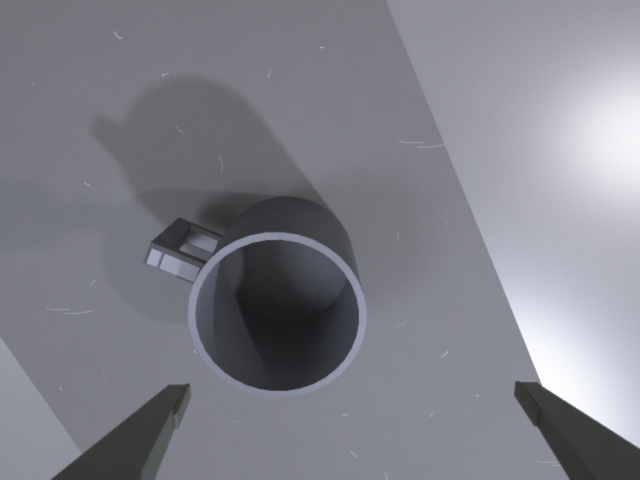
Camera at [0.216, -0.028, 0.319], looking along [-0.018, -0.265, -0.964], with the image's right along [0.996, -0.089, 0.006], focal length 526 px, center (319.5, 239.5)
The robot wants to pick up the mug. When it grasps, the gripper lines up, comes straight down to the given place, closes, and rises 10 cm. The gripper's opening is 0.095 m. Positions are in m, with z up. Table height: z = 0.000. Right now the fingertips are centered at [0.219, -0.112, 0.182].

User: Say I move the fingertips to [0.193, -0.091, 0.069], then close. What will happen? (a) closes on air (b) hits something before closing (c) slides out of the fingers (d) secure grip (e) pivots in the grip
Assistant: c

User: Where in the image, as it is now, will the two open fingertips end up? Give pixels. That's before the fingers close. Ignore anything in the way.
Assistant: [186, 232] and [379, 231]
